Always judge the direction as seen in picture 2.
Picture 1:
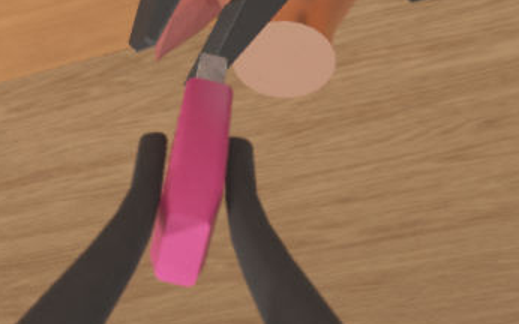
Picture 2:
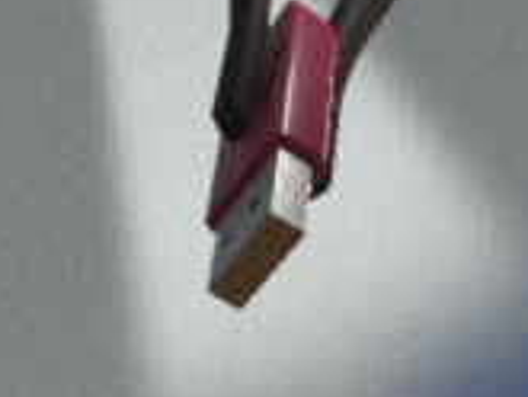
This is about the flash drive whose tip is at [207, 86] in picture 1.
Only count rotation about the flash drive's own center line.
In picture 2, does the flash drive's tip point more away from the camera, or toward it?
Toward
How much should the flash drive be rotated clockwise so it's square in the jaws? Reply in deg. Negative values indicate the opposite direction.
10
